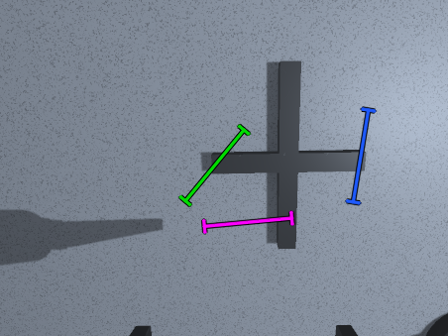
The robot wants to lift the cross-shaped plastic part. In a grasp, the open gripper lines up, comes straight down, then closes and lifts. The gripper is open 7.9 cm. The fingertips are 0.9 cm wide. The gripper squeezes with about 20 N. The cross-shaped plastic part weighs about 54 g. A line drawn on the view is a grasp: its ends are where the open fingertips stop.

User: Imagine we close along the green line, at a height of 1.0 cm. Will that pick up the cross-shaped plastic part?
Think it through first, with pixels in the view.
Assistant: Open fingertips: (185, 200) and (243, 129)
Way in: clear.
The fingers overlap it by 0.4 cm from their tips.
They meet a corner or a slope.
That's too steep for friction to hold.
Answer: No.
